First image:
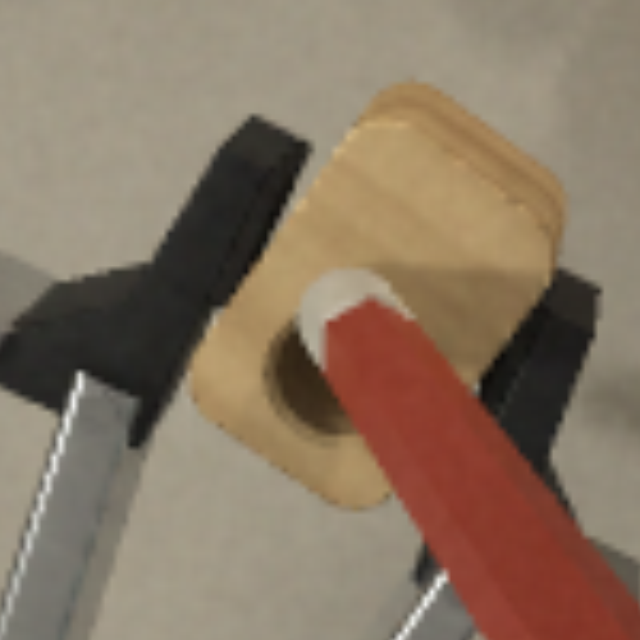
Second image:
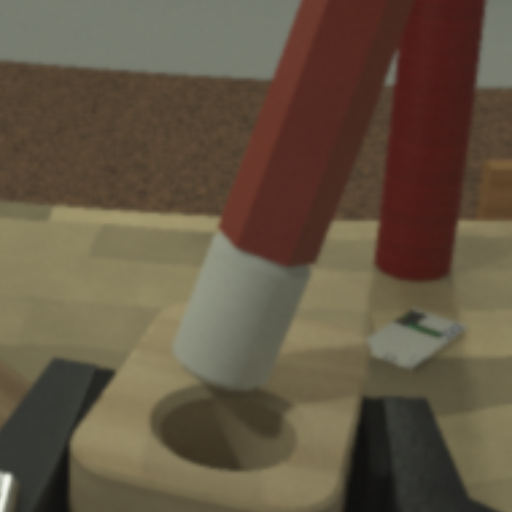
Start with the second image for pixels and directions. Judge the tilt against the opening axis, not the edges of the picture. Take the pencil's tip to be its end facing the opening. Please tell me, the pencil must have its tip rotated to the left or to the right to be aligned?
To the right.
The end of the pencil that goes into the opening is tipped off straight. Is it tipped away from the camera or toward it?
toward
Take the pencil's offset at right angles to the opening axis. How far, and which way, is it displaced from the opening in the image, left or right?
1.8 mm left
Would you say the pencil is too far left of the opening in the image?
Yes
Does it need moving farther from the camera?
No.
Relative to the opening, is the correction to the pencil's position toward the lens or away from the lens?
Toward the lens
